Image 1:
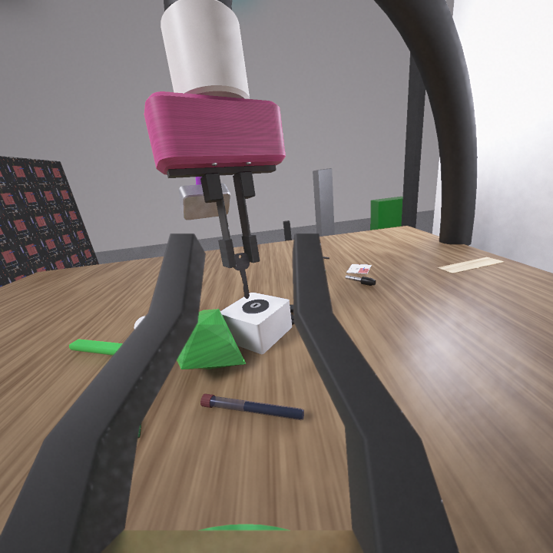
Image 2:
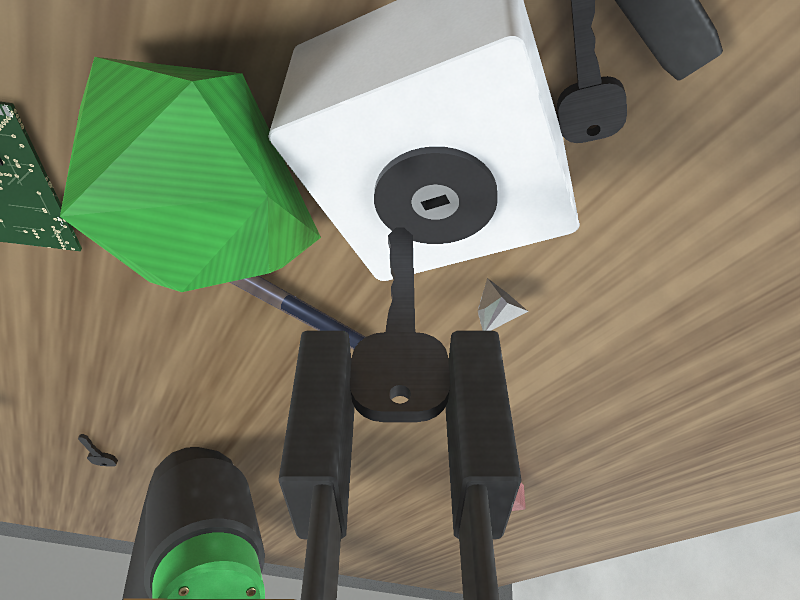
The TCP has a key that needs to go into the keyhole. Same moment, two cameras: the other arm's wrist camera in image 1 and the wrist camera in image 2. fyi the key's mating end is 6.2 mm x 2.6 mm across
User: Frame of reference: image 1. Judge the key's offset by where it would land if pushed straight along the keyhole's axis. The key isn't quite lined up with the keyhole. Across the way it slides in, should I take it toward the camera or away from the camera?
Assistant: away
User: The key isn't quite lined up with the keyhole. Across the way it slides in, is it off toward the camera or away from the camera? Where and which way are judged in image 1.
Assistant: toward
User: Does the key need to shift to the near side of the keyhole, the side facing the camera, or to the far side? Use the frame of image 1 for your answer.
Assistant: far
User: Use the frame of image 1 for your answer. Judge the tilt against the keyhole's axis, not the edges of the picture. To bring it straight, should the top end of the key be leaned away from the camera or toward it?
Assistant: Lean it 8 degrees toward the camera.
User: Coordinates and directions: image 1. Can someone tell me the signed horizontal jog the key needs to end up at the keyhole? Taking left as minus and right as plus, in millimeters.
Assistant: +8 mm
